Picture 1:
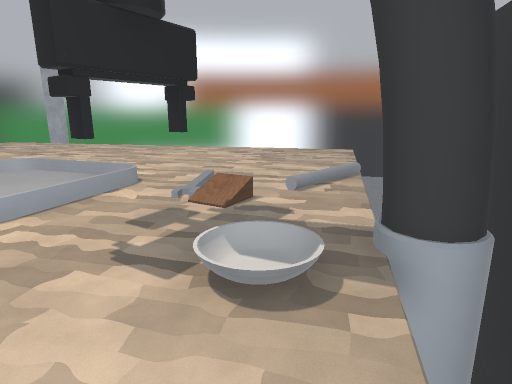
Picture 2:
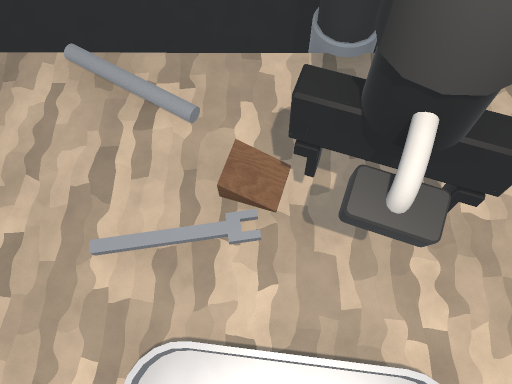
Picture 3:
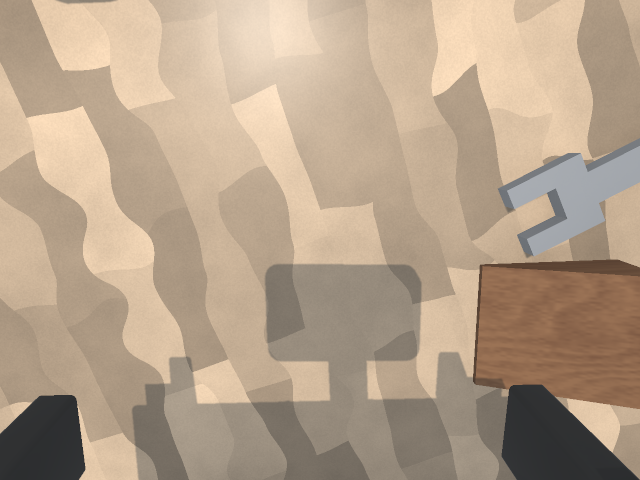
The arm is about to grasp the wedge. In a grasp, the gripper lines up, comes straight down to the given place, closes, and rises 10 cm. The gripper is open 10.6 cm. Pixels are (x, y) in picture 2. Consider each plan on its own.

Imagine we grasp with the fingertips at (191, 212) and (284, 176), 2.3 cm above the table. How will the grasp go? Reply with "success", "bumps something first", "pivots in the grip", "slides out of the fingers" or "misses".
slides out of the fingers

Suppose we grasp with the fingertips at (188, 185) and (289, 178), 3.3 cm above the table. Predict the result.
The fingers miss it, and close on air.

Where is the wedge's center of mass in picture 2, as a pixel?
(247, 175)
